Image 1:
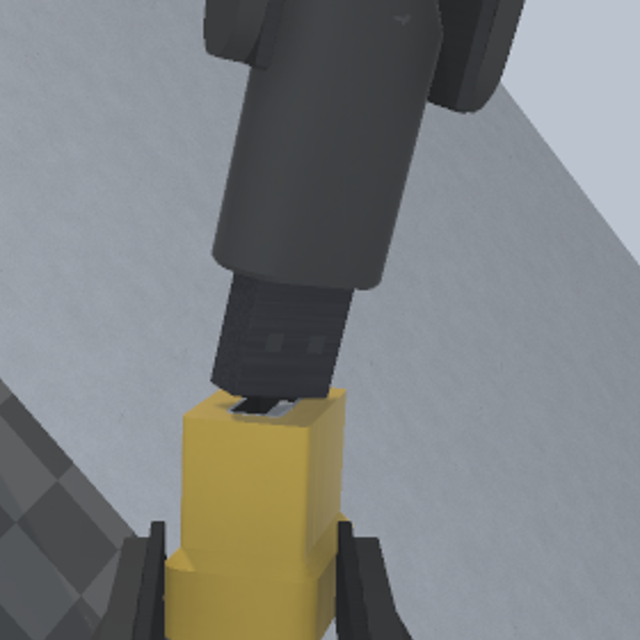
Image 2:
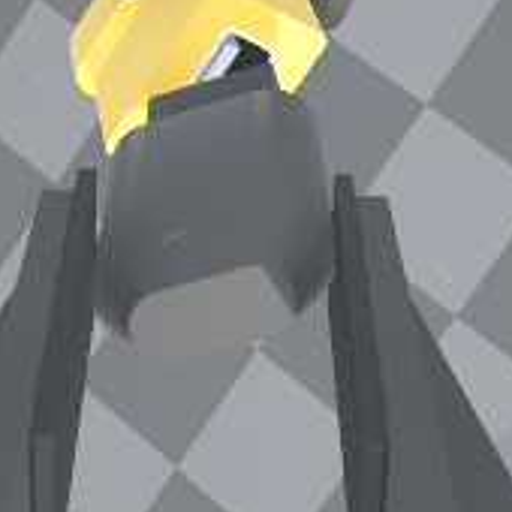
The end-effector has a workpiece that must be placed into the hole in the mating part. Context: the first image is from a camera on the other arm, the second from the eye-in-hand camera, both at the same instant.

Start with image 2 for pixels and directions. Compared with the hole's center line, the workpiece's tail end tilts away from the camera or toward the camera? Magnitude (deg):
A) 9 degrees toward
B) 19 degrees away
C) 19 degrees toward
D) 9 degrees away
A

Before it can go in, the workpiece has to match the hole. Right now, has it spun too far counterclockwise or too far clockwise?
clockwise

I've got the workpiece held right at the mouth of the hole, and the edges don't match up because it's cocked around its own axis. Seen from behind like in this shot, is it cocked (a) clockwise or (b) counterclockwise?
a

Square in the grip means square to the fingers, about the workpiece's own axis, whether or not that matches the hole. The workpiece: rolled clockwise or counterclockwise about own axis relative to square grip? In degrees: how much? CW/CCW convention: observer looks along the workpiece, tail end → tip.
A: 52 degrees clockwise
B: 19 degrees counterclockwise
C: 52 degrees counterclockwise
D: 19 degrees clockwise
B

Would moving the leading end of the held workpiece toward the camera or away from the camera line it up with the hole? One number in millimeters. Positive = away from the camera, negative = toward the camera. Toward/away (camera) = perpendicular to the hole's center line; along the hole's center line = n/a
0.0

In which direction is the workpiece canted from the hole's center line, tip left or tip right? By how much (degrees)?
Right, 7 degrees

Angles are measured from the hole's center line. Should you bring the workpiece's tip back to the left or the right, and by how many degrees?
The left, 7°
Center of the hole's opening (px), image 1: (268, 402)
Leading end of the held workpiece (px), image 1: (269, 391)
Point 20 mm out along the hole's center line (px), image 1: (275, 198)
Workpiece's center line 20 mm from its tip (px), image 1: (315, 192)
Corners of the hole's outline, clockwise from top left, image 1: (229, 412), (259, 389), (305, 392), (278, 416)
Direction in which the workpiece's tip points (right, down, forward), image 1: [-0.22, 0.91, 0.35]
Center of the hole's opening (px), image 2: (215, 95)
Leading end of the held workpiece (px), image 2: (217, 100)
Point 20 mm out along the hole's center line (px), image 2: (250, 206)
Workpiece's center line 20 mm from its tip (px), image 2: (215, 189)
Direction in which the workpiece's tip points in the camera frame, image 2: [0.01, -0.42, 0.91]
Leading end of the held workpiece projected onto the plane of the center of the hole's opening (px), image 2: (215, 95)
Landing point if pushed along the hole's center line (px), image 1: (268, 402)
